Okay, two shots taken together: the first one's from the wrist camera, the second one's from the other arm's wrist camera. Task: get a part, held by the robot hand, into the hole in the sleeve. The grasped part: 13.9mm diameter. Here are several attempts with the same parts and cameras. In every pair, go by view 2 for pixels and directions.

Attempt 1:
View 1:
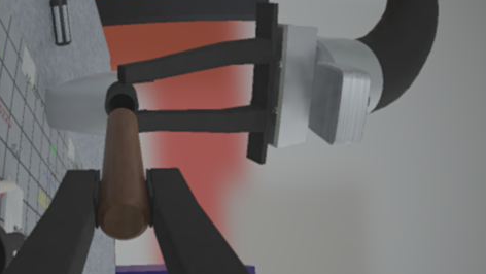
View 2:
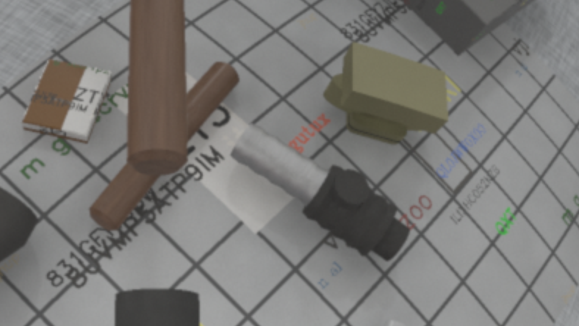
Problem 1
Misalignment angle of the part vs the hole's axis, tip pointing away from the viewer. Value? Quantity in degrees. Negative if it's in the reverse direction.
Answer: 0
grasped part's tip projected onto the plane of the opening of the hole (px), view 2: (157, 295)
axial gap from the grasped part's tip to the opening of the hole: 0.0298 m

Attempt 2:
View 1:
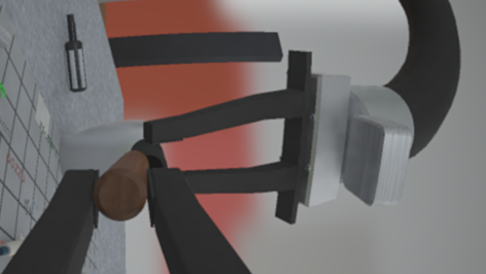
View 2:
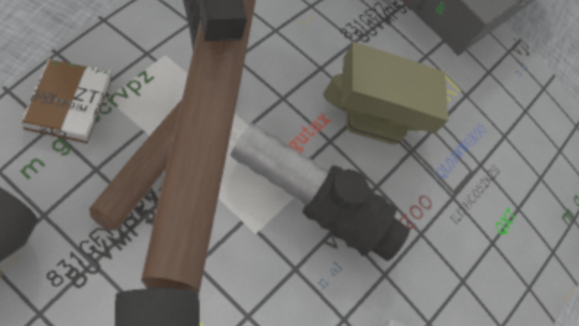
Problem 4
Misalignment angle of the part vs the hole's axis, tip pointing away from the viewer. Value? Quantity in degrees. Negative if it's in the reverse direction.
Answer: -3
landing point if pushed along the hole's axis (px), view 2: (168, 300)
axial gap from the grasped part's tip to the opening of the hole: 0.0016 m

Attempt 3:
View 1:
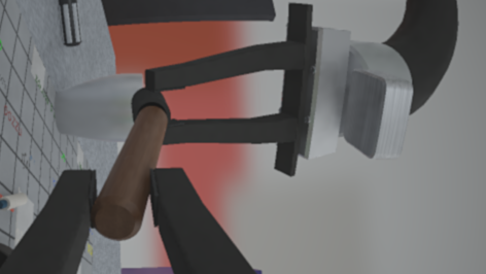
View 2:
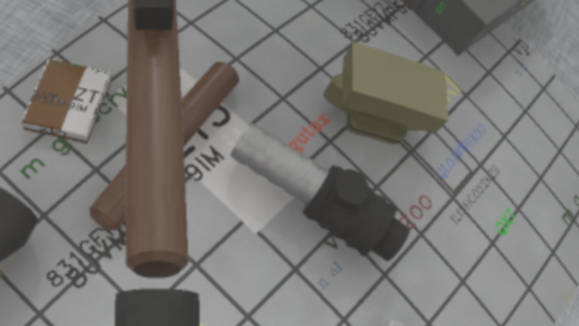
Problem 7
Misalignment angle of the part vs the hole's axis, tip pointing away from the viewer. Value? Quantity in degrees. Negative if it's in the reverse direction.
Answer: -10
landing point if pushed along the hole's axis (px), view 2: (157, 295)
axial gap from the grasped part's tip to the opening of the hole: 0.0056 m

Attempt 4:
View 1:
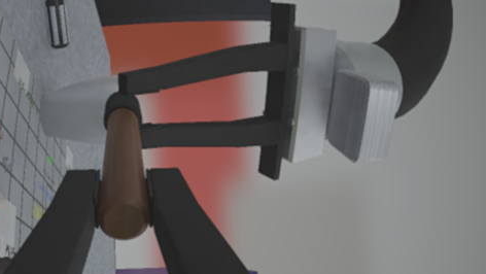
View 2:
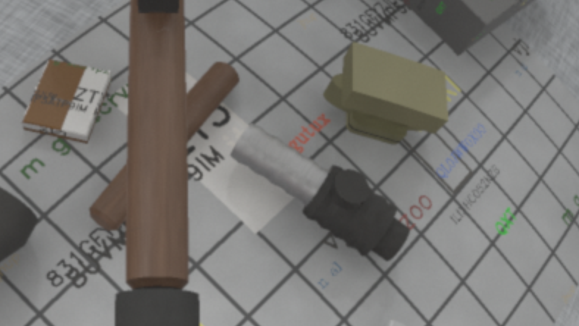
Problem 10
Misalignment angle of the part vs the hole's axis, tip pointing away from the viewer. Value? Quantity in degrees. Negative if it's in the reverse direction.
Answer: 0
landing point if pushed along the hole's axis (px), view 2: (157, 295)
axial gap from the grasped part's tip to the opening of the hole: 0.0012 m

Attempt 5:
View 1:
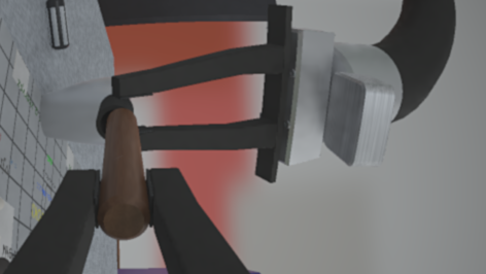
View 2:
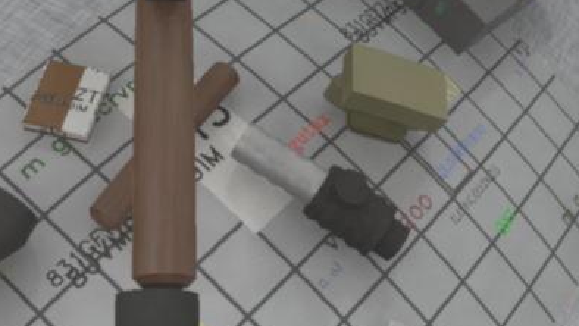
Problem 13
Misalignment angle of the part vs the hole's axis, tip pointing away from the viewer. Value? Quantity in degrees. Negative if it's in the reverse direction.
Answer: 1
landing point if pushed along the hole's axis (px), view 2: (164, 292)
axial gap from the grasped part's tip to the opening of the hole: 0.0014 m
